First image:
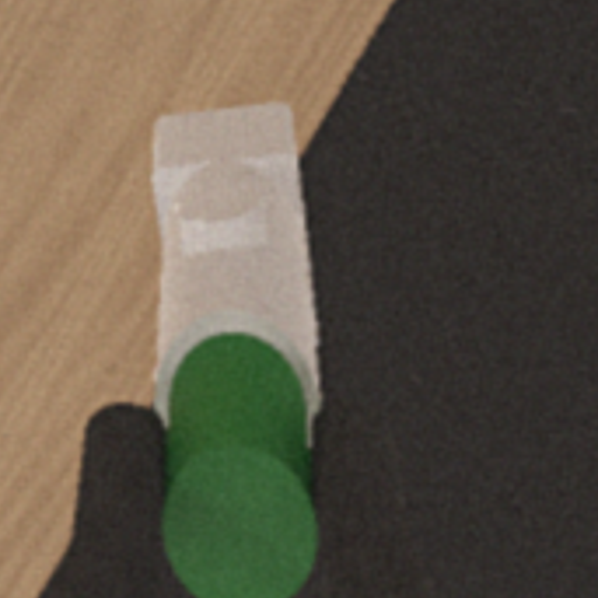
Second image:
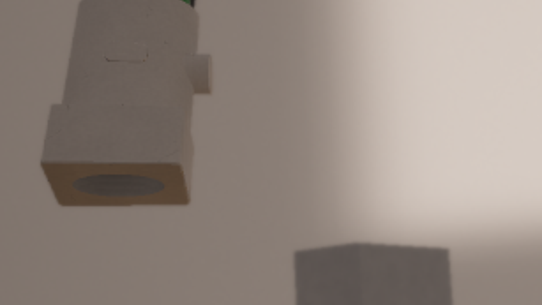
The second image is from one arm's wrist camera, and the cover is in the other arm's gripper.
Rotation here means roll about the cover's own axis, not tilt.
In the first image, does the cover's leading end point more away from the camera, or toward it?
away
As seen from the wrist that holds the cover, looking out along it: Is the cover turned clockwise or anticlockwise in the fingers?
anticlockwise
